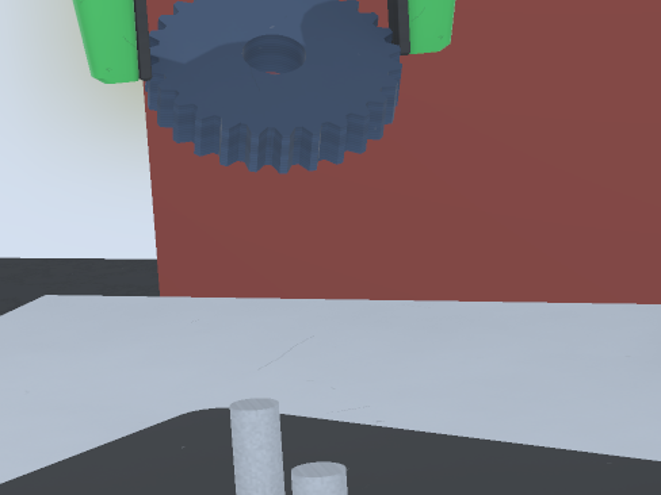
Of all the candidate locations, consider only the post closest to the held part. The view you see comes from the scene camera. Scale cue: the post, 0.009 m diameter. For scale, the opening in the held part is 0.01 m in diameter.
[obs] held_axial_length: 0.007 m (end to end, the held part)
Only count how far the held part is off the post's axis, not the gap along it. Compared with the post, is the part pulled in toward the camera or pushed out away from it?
Pushed out
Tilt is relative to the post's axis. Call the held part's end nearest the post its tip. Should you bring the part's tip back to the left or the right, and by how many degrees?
The right, 6°
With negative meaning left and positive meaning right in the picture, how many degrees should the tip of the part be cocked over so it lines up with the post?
6°
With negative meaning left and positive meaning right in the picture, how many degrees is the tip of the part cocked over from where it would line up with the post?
-6°
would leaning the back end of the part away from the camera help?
yes
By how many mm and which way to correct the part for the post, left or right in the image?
3.5 mm right
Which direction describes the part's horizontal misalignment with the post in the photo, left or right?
Left
